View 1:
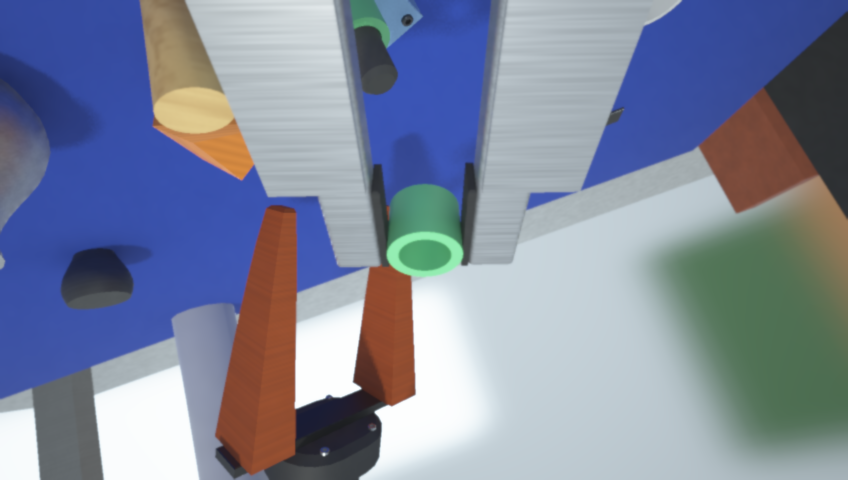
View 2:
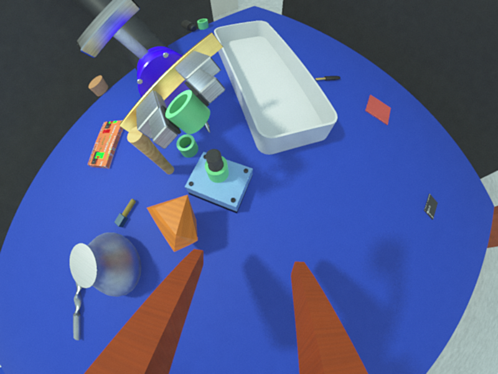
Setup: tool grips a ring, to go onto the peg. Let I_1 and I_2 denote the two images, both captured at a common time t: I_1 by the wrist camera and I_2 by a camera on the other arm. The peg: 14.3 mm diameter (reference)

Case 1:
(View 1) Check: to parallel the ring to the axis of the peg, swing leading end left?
yes
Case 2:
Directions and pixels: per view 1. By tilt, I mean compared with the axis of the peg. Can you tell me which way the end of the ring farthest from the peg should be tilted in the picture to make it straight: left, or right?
Right
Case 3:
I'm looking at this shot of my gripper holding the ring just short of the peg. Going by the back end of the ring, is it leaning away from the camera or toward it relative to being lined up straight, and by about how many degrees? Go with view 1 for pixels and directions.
Toward the camera, 24°
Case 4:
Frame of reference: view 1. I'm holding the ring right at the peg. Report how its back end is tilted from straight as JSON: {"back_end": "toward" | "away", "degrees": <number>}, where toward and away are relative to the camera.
{"back_end": "toward", "degrees": 24}
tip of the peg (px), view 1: (381, 84)
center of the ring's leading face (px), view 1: (424, 208)
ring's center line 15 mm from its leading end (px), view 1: (424, 245)
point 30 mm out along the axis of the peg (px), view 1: (414, 153)
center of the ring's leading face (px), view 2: (197, 120)
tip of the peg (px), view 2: (212, 154)
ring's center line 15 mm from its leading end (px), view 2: (182, 107)
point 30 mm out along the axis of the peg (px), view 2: (207, 133)
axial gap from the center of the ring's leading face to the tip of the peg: 49.3 mm
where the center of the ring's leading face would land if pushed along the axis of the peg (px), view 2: (208, 157)
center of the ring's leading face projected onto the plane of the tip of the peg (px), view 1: (369, 89)
